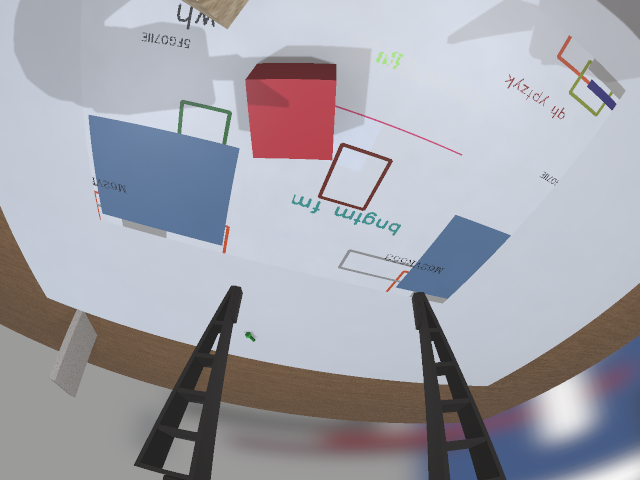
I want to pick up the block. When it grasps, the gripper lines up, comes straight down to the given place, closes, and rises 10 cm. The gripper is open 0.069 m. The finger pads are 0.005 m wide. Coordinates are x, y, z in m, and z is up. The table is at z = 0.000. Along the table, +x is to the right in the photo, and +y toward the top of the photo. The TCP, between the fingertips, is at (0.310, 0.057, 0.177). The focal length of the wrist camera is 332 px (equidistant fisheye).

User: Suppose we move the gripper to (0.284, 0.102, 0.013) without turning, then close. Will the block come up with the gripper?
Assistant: No

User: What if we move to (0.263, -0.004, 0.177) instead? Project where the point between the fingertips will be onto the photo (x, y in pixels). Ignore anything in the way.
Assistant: (241, 349)

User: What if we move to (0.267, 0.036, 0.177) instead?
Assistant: (232, 314)

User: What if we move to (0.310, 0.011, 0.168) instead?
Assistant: (326, 328)

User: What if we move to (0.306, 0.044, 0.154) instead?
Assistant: (318, 267)

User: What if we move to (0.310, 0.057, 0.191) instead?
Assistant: (325, 323)

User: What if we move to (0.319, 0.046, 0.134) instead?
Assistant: (346, 234)

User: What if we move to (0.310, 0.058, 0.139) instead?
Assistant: (329, 223)

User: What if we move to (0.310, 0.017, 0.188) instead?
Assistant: (325, 359)
